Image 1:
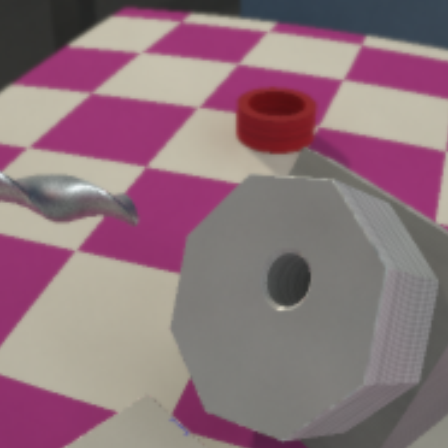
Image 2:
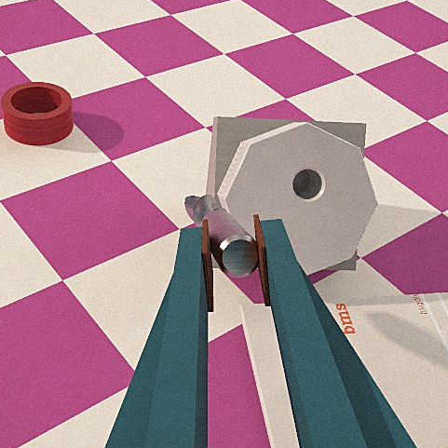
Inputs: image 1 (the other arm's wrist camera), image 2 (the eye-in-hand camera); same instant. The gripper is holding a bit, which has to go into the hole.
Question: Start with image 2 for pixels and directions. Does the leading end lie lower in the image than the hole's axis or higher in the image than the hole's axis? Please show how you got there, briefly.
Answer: Leading end at (199, 203), hole at (308, 184)
Gap along the axis ≈ 10.1 mm
Pushed straight in, it lands at (196, 200)
Its miss has a component of 14.5 px down in the image
Scale that way ≈ 3.01 px/mm
Offset = 14.5 / 3.01 = 4.8 mm
=> lower
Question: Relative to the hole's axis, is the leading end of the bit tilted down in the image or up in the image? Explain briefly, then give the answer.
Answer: Leading end at (199, 203)
50 mm back along its center line: (223, 234)
If it were straight, that would be at (215, 225)
The difference has a component of 9.6 px down in the image
At about 4.05 px/mm, that's 9.6 / 4.05 = 2.4 mm
Its rear end leans asin(2.4 / 50) = 3° that way, so its leading end points up in the image
=> up
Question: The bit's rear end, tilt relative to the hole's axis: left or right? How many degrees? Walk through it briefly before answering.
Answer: Leading end at (199, 203)
50 mm back along its center line: (223, 234)
If it were straight, that would be at (215, 225)
The difference has a component of 7.3 px right
At about 4.07 px/mm, that's 7.3 / 4.07 = 1.8 mm
Its rear end leans asin(1.8 / 50) = 2° that way, so its leading end points left
=> right, 2°
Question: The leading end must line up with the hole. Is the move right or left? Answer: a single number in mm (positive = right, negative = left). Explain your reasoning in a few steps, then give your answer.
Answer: Leading end at (199, 203), hole at (308, 184)
Gap along the axis ≈ 10.1 mm
Pushed straight in, it lands at (196, 200)
Its miss has a component of 111.4 px left
Scale that way ≈ 2.98 px/mm
Offset = 111.4 / 2.98 = 37.4 mm
=> 37.4
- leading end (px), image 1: (127, 209)
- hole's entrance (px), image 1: (285, 279)
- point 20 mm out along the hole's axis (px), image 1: (212, 265)
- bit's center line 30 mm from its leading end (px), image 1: (6, 190)
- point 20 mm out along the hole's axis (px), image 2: (323, 189)
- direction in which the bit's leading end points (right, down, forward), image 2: [-0.16, -0.21, 0.96]
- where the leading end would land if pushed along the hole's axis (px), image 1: (162, 217)
